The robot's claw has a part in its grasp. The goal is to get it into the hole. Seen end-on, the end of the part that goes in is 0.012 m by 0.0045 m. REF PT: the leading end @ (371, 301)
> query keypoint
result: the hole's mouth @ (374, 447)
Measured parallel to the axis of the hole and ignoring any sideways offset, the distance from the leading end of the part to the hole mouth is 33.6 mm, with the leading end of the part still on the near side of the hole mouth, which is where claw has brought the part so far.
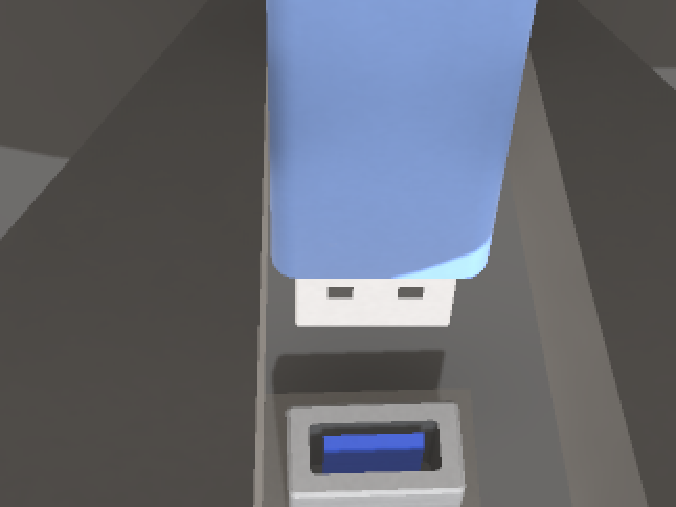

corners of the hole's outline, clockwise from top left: (308, 424), (438, 420), (442, 470), (310, 474)
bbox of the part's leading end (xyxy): [295, 276, 449, 327]
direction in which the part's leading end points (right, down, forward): [0.00, 0.57, 0.82]

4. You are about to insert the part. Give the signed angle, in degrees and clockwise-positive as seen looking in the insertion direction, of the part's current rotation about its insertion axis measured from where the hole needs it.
+1.7°

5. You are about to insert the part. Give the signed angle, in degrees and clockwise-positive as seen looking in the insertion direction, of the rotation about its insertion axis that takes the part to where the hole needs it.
-1.7°
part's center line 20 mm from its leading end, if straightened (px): (382, 180)
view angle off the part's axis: 28.0°
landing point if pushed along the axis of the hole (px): (358, 447)

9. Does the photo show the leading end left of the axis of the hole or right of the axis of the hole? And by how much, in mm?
2 mm left
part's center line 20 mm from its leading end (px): (382, 164)

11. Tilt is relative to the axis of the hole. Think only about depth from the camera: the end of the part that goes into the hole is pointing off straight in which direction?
Toward the camera
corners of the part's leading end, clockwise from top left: (295, 276), (446, 276), (449, 327), (295, 327)
